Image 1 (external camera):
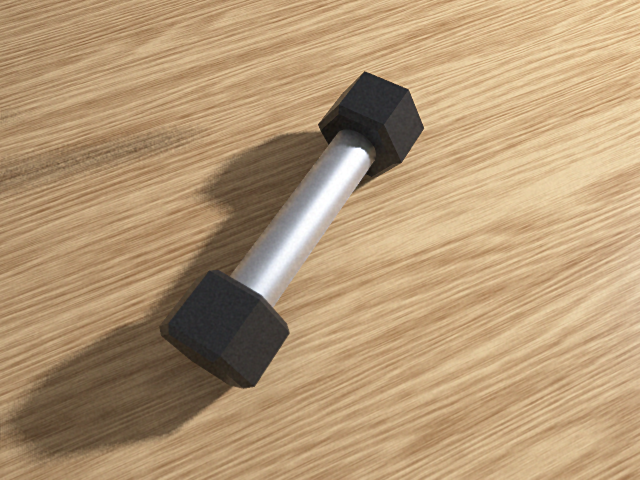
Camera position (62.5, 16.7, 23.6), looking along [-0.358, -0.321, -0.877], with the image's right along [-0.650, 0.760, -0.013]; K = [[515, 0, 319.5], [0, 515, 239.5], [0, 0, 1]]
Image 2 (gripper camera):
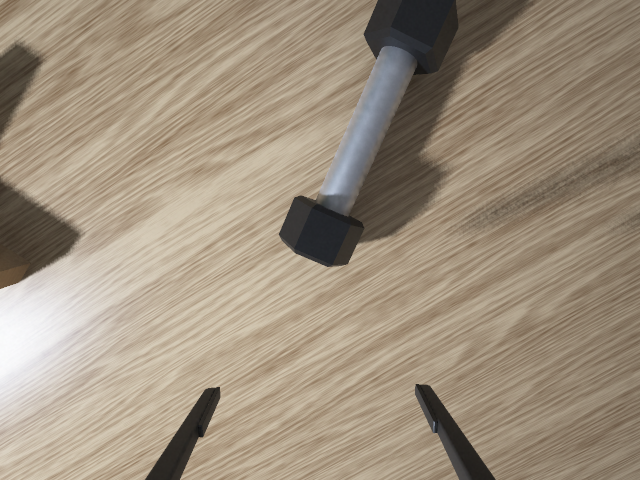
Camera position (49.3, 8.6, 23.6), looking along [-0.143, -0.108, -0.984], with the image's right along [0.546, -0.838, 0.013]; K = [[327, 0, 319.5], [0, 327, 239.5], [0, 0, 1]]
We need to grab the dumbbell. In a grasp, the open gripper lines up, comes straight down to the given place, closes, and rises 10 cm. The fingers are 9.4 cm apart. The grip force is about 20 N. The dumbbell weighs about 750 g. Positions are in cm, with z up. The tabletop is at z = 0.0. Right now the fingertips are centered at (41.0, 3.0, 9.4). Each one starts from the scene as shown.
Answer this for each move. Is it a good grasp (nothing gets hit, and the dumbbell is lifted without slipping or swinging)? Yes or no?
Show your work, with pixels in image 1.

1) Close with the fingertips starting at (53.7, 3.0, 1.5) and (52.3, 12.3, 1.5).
Open fingertips: (236, 181) and (396, 266)
Their height above the table: 1.5 cm
Way in: clear.
The fingers overlap it by 1.9 cm from their tips.
Width at the pads: 2.3 cm
Once gripped, the pads press on it head-on.
Weight: about 750 g
Center of mass: (305, 217), 0.3 cm horizontally from the middle of where it's gripped
The pads can hold that.
Answer: Yes

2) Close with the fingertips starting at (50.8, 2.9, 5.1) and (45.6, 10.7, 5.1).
Open fingertips: (265, 98) and (463, 114)
Their height above the table: 5.1 cm
Way in: clear.
Between the pads: nothing. They close 0.8 cm short of it.
Answer: No

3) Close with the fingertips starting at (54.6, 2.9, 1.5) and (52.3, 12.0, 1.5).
Open fingertips: (222, 190) and (391, 261)
Their height above the table: 1.5 cm
Way in: clear.
The fingers overlap it by 1.8 cm from their tips.
Width at the pads: 2.4 cm
Once gripped, the pads press on it about 5° from head-on.
Weight: about 750 g
Center of mass: (305, 217), 0.1 cm horizontally from the middle of where it's gripped
The pads can hold that.
Answer: Yes
